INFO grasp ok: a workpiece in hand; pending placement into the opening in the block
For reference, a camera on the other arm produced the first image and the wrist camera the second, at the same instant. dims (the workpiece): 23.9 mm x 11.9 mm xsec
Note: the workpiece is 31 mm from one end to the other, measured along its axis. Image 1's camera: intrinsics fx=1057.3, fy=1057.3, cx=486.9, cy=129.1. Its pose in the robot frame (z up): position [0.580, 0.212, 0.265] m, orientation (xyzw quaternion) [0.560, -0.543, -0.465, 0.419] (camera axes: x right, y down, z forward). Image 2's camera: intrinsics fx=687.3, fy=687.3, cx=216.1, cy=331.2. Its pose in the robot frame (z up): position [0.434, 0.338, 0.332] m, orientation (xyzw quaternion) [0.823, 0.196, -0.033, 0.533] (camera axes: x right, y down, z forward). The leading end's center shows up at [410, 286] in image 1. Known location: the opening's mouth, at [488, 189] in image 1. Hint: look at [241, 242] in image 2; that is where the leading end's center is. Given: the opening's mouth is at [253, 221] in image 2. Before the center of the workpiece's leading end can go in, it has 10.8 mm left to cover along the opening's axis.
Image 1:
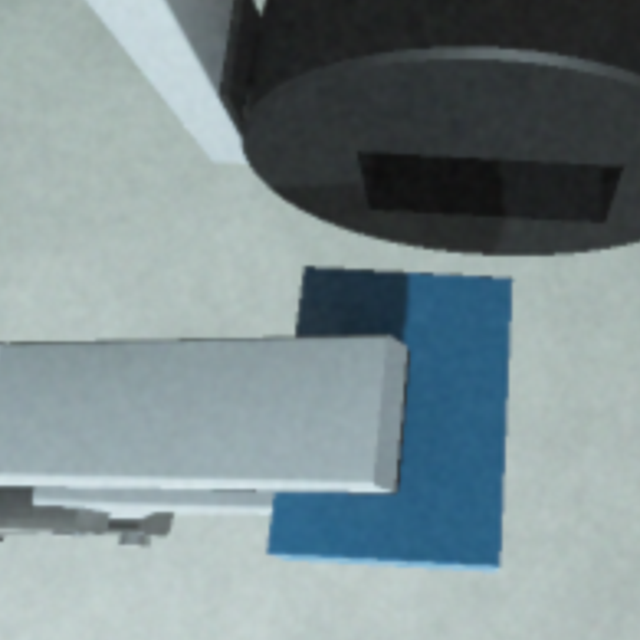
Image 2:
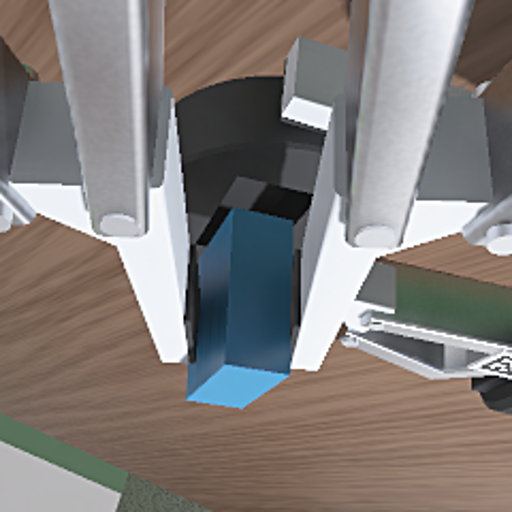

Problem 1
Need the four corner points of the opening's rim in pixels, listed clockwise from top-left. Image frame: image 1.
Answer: [356, 151], [624, 166], [605, 223], [369, 210]

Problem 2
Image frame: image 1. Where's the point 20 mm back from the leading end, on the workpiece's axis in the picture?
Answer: [395, 461]

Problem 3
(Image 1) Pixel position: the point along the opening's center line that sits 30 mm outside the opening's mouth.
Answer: [474, 450]

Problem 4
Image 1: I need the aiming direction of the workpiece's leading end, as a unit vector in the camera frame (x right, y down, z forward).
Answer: [0.05, -0.90, 0.43]

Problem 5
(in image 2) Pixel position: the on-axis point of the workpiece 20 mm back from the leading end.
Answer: [237, 335]

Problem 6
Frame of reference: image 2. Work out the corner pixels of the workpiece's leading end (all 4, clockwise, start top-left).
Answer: [233, 206], [293, 220], [248, 272], [196, 262]

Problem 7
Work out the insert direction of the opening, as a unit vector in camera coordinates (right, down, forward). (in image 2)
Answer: [0.05, -0.93, 0.37]

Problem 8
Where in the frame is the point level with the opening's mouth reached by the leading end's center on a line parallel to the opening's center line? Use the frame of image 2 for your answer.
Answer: [243, 196]

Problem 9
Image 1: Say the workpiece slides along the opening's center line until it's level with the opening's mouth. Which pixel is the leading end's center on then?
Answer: [418, 202]

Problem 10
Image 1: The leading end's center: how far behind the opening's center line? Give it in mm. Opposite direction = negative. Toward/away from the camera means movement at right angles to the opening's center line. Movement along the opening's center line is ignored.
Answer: 6

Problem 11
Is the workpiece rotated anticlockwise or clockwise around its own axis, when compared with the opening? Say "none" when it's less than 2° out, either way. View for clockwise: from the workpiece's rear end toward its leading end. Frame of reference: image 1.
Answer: none

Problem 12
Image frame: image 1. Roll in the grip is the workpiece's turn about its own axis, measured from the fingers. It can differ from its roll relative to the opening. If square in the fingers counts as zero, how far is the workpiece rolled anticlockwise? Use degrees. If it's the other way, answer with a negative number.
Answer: -19

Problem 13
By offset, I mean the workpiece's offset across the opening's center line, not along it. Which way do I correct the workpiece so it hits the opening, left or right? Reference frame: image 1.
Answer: right

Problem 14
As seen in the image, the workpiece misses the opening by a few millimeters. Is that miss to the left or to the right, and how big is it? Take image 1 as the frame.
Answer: To the left, 8 mm

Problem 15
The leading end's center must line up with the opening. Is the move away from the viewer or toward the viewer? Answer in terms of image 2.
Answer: away

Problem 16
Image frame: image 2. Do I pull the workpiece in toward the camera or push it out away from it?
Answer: Push it out away from the camera, 10 mm.
